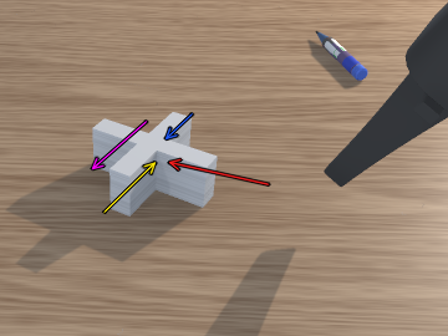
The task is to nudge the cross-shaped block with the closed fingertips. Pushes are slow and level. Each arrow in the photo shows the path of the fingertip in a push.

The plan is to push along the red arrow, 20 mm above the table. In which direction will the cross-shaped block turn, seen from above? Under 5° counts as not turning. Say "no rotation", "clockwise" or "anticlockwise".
no rotation
